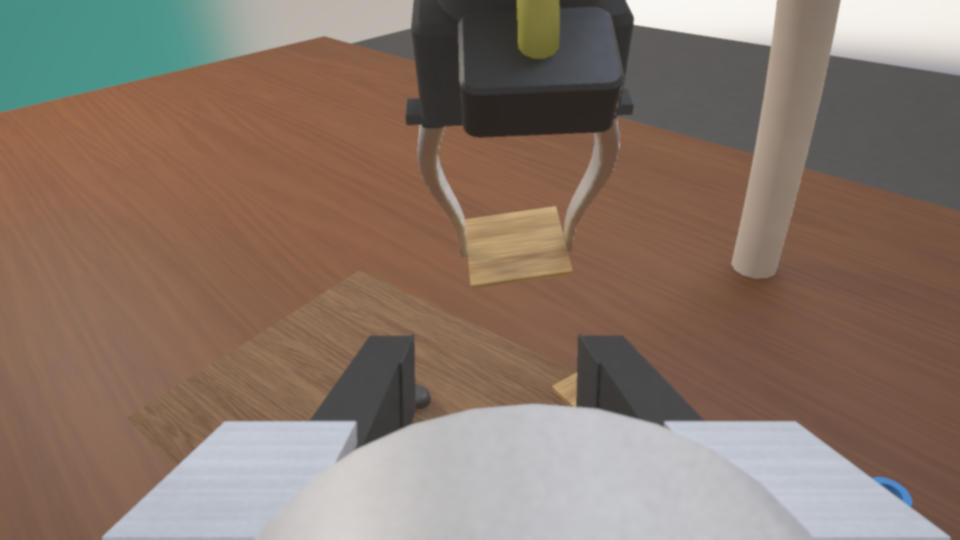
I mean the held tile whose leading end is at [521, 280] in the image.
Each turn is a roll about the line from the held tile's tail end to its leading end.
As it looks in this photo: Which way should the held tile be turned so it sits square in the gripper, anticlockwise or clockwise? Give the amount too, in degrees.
5° clockwise
